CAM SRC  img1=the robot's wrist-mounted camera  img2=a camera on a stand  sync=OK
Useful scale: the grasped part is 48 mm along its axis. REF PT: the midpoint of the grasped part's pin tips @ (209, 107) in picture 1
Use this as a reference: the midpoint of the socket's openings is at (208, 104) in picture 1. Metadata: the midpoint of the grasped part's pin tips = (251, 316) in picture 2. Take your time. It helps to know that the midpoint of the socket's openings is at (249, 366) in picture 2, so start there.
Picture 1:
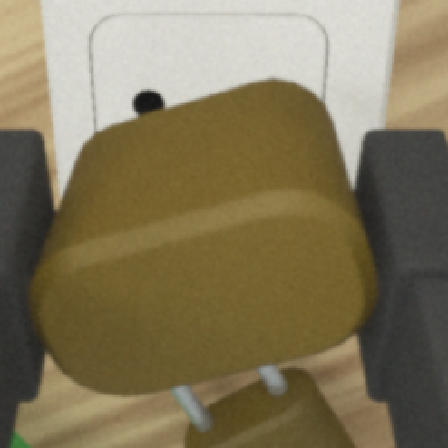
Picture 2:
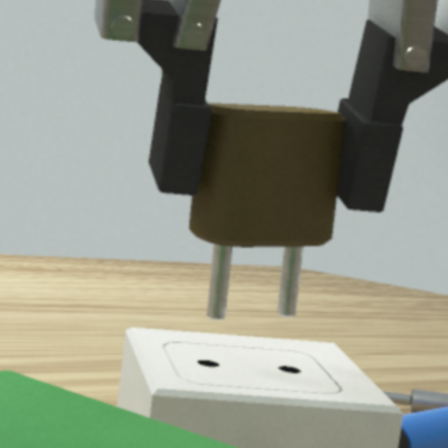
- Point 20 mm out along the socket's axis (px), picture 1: (208, 163)
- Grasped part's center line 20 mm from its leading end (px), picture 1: (206, 171)
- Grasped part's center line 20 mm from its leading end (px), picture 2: (260, 232)
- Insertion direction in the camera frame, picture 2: [-0.09, 0.98, 0.17]
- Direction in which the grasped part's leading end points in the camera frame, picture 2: [-0.07, 0.98, 0.16]
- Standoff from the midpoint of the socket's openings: 10.6 mm
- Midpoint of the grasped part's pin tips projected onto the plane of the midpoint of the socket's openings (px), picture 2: (245, 360)
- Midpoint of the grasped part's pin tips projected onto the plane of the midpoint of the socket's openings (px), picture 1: (209, 80)

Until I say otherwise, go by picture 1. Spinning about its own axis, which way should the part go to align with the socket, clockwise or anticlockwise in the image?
It should go clockwise.

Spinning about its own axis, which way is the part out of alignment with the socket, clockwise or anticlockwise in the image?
It's out anticlockwise.

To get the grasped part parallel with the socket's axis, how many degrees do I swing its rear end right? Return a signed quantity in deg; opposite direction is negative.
1

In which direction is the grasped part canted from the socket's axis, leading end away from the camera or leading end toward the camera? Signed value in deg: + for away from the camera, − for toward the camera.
1

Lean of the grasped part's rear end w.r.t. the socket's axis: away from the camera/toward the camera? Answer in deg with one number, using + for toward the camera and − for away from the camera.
1

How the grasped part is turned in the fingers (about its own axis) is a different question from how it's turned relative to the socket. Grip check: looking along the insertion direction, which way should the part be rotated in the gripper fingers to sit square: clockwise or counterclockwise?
Clockwise

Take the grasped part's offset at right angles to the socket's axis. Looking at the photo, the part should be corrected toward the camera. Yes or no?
No
